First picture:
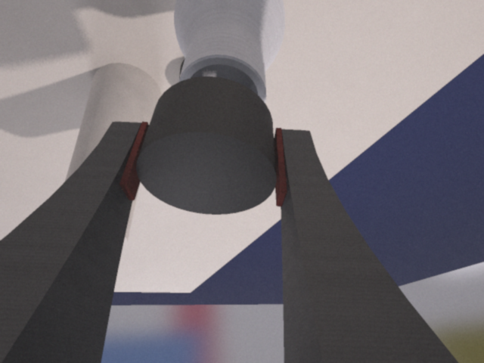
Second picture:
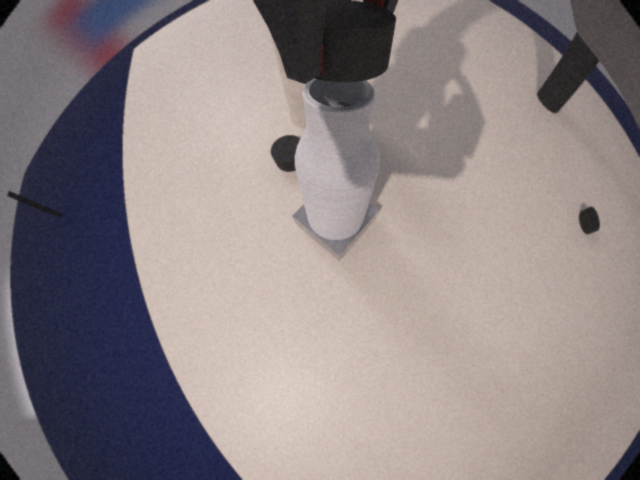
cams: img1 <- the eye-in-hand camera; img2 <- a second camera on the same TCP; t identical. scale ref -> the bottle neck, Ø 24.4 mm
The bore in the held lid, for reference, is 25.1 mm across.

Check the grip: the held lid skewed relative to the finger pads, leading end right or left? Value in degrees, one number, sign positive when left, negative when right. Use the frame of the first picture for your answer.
0
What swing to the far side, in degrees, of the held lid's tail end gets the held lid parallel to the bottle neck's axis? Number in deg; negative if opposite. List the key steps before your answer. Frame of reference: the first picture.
If it were straight, the held lid would be seen about 44° from end-on
It's seen about 44° from end-on
Its tail end leans 44 - 44 = 0°
Final answer: 0
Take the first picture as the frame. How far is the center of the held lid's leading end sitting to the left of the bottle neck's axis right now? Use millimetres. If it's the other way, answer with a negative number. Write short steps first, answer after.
Leading end at [214, 128], bottle neck at [222, 98]
Gap along the axis ≈ 12.0 mm
Pushed straight on, it lands at [218, 98]
Its miss has a component of 4.0 px left
Scale that way ≈ 3.65 px/mm
Offset = 4.0 / 3.65 = 1.1 mm
Final answer: 1.1
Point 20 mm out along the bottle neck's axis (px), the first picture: [216, 153]
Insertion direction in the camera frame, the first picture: [0.03, -0.81, 0.58]
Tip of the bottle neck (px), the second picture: [338, 88]
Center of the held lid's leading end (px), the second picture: [341, 58]
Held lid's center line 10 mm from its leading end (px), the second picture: [341, 30]
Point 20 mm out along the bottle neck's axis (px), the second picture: [338, 37]
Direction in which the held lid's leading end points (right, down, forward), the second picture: [0.05, 0.30, 0.95]
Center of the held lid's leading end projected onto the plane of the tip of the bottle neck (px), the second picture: [340, 87]
